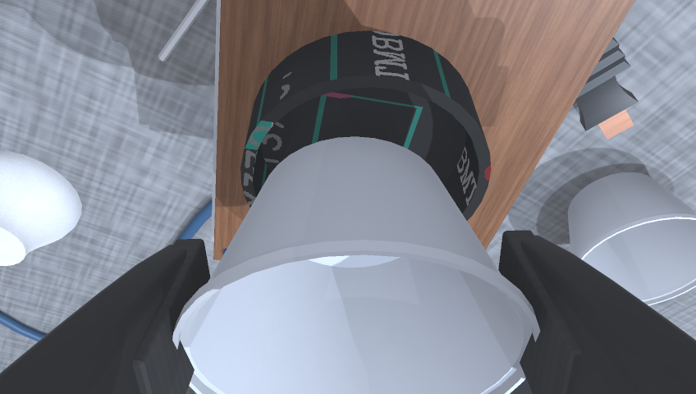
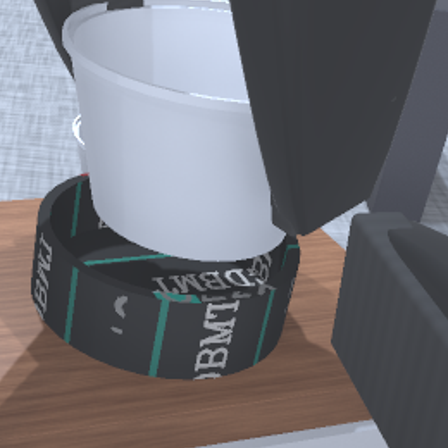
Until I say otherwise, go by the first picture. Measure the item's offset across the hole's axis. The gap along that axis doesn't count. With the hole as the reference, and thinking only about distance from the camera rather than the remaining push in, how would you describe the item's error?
Further from the camera than the target
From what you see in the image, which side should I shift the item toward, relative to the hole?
The right
